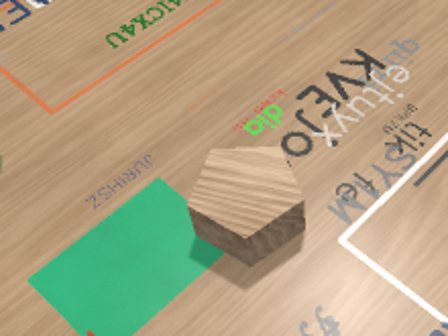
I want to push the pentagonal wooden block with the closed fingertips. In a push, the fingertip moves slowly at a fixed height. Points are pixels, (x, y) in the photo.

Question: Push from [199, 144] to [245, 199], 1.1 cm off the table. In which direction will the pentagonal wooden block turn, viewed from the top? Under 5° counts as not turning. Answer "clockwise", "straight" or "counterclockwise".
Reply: straight
